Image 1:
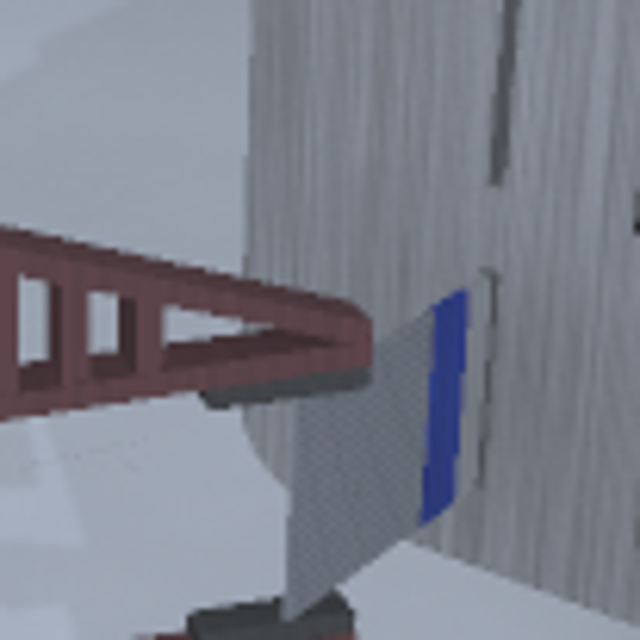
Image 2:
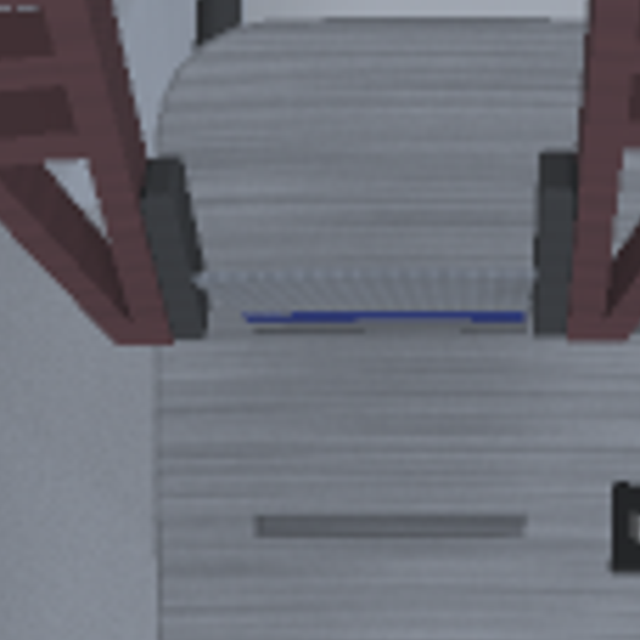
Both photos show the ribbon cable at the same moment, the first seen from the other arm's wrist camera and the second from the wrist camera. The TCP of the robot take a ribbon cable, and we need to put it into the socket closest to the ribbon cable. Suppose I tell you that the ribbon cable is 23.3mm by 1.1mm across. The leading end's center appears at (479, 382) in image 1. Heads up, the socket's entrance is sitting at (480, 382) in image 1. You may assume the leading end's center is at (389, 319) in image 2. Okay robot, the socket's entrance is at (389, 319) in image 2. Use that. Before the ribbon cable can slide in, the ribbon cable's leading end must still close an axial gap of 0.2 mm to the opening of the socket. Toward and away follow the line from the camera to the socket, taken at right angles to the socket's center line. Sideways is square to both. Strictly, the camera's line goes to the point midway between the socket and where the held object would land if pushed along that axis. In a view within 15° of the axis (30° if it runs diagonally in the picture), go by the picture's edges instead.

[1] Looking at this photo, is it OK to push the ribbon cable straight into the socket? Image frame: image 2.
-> Yes. It's lined up and straight, so push it straight in.

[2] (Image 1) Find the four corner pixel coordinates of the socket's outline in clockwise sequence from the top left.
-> (480, 269), (496, 274), (479, 491), (464, 485)

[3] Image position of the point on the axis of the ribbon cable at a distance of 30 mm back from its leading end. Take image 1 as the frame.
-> (305, 502)

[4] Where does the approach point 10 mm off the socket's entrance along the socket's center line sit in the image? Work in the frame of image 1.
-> (424, 420)

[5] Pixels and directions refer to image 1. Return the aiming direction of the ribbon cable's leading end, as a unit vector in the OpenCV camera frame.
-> [0.70, -0.36, 0.62]

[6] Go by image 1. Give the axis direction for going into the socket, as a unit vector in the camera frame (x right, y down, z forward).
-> [0.70, -0.36, 0.62]

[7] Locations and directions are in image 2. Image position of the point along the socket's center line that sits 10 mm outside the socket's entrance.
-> (382, 307)

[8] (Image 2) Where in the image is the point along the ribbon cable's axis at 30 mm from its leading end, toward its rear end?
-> (365, 277)

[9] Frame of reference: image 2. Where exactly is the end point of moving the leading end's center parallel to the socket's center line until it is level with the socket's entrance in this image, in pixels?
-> (389, 319)

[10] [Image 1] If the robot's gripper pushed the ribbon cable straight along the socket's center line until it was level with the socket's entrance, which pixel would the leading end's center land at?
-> (480, 382)
